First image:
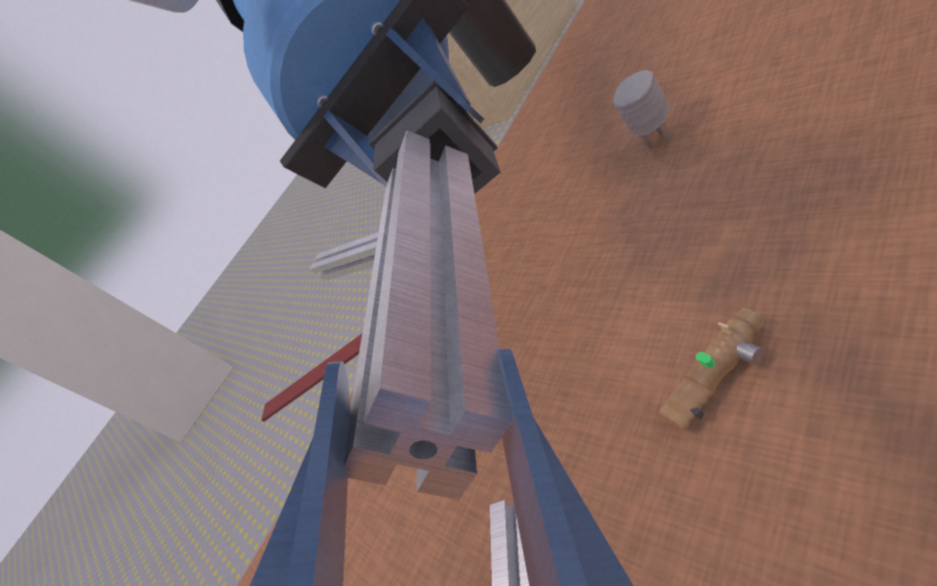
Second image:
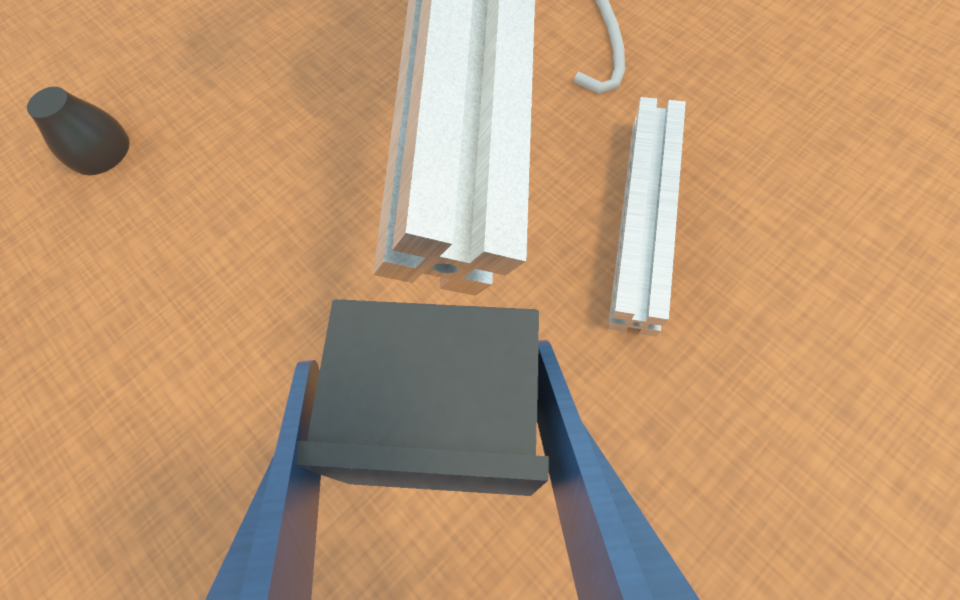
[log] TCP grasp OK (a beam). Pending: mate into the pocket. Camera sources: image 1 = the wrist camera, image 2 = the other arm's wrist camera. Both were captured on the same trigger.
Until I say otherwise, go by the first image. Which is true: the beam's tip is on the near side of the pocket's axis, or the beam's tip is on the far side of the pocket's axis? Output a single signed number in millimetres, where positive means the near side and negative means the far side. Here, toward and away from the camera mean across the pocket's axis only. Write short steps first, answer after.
The first image: leading end at (426, 171), pocket at (438, 171)
The second image: leading end at (445, 268), pocket at (443, 337)
Let g be the gap along the axis, d the offset away from the first image's camera, and s the offset to the right in the first image
s ≈ -3.9 mm
In the first image it looks -0.5 mm out along the axis: 0.43 g + 0.9 d + 0.02 s = -0.5
In the second image it looks 11.5 mm out along the axis: 0.95 g - 0.23 d - 0.22 s = 11.5
Solving: g = 9.9 mm, d = -5.2 mm
So: +5.2
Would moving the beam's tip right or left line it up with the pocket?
right
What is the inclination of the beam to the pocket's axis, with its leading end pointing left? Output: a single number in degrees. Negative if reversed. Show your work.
Leading end at (426, 171)
50 mm back along its center line: (425, 252)
If it were straight, that would be at (435, 261)
The difference has a component of 8.4 px left
At about 4.17 px/mm, that's 8.4 / 4.17 = 2.0 mm
Its back end leans asin(2.0 / 50) = 2° that way, so its leading end points right
So: -2
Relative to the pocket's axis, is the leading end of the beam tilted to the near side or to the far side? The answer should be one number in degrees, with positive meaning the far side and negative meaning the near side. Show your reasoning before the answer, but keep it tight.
Leading end at (426, 171)
50 mm back along its center line: (425, 252)
If it were straight, that would be at (435, 261)
The difference has a component of 10.2 px to the near side
At about 3.45 px/mm, that's 10.2 / 3.45 = 3.0 mm
Its back end leans asin(3.0 / 50) = 3° that way, so its leading end points to the far side
So: +3
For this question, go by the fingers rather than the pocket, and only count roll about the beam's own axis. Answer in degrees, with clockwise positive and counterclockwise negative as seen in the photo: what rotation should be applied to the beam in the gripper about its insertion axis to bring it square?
-23°
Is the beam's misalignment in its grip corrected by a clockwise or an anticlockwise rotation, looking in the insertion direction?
Anticlockwise
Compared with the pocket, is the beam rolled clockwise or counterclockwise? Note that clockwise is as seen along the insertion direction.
counterclockwise
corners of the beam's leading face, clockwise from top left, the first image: (406, 130), (467, 154), (443, 208), (385, 188)
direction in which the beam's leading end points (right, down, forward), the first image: [-0.06, -0.57, 0.82]
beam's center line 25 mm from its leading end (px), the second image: (456, 142)
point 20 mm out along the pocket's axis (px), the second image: (453, 235)
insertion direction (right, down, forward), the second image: [-0.06, 0.92, -0.39]
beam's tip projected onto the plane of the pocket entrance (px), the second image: (440, 323)
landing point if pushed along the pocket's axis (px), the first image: (424, 158)
